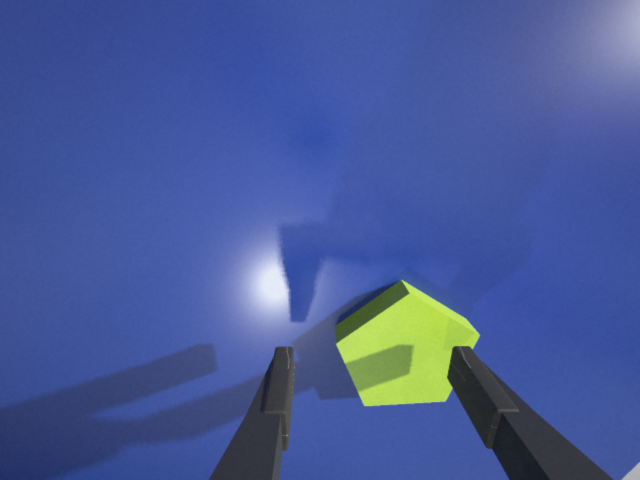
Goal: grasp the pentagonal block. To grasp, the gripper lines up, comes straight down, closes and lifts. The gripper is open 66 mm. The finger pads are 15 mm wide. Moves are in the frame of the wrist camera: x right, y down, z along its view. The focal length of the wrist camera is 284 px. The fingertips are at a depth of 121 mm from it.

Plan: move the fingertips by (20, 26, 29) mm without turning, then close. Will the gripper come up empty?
No

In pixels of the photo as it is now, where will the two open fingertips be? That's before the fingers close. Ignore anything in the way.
(338, 388) and (462, 387)

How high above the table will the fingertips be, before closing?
5 mm
